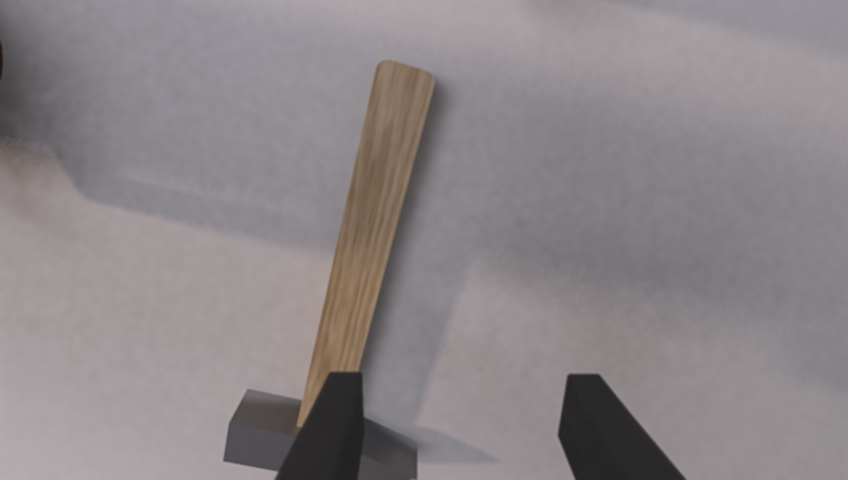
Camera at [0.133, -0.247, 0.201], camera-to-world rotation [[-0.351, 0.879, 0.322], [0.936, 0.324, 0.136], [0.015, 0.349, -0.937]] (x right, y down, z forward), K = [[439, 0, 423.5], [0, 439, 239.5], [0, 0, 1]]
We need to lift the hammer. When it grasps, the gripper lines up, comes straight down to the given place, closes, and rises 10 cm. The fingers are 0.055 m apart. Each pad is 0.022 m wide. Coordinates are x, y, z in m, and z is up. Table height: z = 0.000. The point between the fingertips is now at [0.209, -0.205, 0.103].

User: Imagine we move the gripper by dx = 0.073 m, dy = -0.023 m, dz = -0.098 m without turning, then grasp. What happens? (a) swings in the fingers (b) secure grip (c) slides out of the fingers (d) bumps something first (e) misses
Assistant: b

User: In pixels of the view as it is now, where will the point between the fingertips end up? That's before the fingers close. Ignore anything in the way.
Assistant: [353, 368]

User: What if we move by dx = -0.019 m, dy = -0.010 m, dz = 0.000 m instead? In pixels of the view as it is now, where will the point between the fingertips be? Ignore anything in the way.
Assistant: [454, 339]

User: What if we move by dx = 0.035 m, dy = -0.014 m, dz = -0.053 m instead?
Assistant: [385, 370]

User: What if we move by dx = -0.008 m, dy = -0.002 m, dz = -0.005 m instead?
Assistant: [464, 370]

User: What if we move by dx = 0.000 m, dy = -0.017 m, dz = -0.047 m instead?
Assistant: [409, 305]

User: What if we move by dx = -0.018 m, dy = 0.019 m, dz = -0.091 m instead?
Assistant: [495, 248]

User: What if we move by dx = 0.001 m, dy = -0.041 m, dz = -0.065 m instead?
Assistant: [353, 266]
